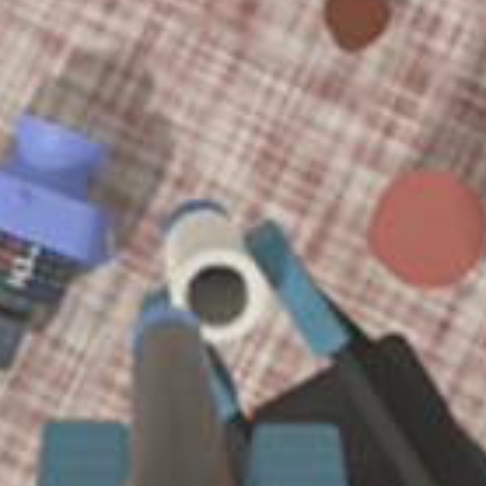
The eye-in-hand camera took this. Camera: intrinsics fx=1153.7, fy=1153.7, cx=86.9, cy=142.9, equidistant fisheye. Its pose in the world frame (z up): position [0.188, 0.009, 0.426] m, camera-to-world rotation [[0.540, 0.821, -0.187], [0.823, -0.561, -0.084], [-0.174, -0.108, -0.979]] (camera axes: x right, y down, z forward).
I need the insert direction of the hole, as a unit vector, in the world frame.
[-0.23, 0.00, -0.97]

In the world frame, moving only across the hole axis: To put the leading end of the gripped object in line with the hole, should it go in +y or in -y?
+y

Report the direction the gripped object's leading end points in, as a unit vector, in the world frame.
[-0.23, 0.00, -0.97]

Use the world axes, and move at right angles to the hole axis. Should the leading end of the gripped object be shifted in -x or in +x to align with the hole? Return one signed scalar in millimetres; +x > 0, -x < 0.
5.0

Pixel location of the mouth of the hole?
(218, 295)

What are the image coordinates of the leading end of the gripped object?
(167, 337)

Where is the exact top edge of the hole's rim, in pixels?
(219, 264)

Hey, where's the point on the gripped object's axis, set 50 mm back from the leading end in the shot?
(178, 464)

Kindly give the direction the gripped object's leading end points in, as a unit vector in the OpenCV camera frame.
[0.05, -0.08, 1.00]

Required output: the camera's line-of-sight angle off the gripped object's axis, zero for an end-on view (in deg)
14°

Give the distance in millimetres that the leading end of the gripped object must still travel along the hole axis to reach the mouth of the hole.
Unclear from nearly end-on: probably 13 to 33 mm. A look from the side would settle it.

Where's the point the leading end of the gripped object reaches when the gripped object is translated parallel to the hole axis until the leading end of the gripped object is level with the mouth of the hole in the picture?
(163, 295)

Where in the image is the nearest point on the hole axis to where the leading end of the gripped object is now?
(231, 337)

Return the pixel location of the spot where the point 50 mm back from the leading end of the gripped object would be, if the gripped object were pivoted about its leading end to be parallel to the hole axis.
(179, 464)
